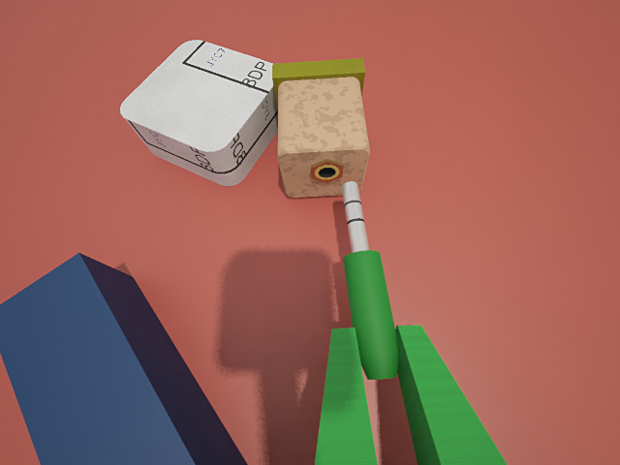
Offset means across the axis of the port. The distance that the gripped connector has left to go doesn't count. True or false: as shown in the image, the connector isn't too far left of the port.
True
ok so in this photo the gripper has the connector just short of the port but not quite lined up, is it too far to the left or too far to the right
too far to the right
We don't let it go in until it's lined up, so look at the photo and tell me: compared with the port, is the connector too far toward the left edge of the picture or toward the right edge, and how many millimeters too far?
Toward the right edge, 8 mm
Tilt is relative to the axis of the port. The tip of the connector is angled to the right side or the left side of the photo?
It is angled to the left side.
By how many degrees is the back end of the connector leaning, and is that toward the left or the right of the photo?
2.8°, toward the right.
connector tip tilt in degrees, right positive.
-2.8
